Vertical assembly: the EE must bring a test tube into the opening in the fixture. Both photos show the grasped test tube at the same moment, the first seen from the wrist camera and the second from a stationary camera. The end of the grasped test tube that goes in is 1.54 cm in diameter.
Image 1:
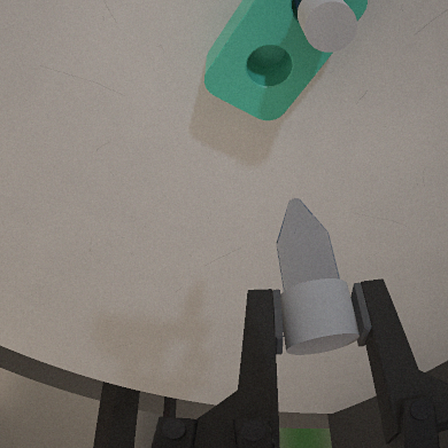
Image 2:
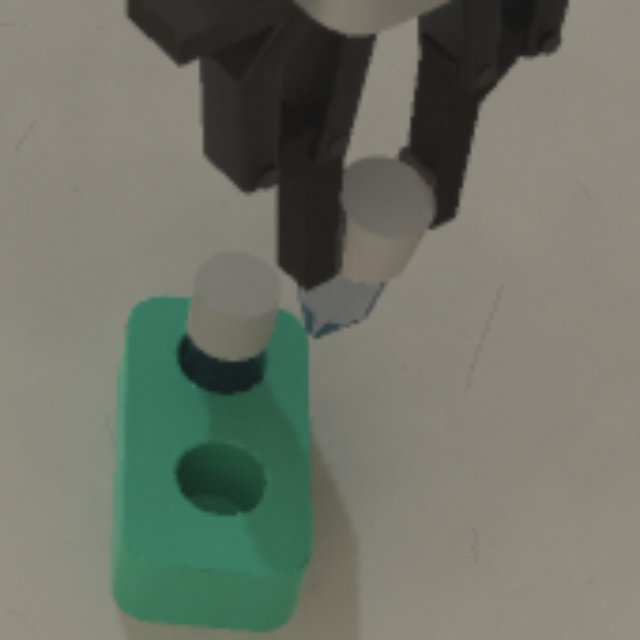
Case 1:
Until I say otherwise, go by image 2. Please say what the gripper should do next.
Swing the test tube's tail end 8.2° left and 3.9° away from the camera, pivoting on its tip. Shift the test tube 11 mm left and 8 mm away from the camera. Then slide it straight in.
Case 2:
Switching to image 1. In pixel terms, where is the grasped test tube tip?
(294,201)
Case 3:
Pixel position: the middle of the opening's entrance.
(269,66)
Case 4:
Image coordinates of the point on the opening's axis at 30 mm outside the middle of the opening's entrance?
(277,104)
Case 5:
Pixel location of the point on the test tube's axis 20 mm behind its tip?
(306,259)
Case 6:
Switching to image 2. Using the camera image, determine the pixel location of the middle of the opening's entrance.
(221,477)
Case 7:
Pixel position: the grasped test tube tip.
(315,329)
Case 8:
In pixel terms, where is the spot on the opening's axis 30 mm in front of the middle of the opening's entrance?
(242,391)
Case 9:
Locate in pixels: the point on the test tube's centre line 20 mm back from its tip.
(345,273)
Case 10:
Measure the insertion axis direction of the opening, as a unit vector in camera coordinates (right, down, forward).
[-0.06, 0.63, 0.77]
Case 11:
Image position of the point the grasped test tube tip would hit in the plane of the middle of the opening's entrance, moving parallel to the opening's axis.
(265,519)
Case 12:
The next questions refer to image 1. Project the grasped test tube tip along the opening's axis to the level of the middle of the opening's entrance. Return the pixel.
(273,94)
